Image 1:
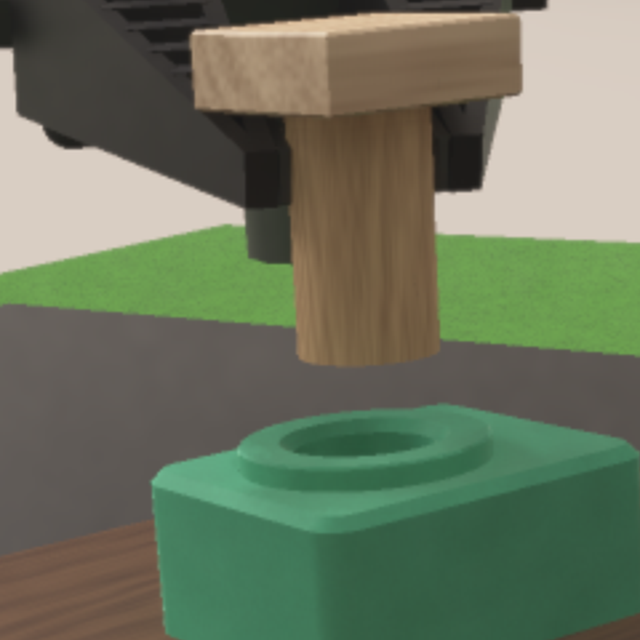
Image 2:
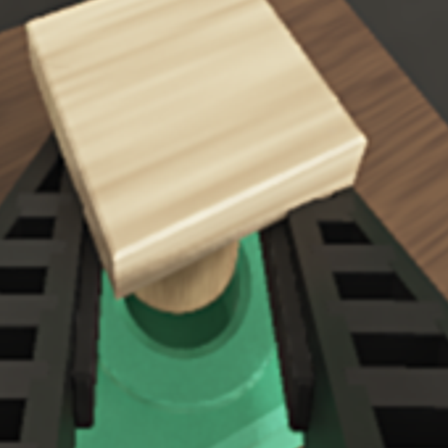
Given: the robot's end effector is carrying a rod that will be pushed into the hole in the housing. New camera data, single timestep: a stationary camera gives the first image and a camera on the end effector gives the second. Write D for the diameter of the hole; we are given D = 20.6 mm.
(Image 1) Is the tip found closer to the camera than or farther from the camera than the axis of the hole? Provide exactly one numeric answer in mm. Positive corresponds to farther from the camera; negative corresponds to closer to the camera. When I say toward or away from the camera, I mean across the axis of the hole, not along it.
0.2
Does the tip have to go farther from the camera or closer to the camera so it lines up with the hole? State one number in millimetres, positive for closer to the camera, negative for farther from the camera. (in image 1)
0.2
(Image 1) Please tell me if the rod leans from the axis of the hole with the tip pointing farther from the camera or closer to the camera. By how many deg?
0 degrees
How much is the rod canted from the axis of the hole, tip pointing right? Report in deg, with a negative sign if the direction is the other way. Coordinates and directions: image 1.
-1
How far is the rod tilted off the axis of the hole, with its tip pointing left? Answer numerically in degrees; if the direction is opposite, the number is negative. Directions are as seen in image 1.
1
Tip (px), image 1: (369, 352)
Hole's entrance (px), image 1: (364, 436)
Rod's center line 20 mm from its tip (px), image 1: (362, 209)
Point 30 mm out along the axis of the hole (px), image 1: (349, 224)
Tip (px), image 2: (174, 240)
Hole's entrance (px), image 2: (180, 273)
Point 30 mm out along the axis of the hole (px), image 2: (190, 185)
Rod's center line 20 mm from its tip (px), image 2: (178, 177)
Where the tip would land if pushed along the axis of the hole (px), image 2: (171, 272)
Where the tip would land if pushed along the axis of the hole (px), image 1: (374, 435)
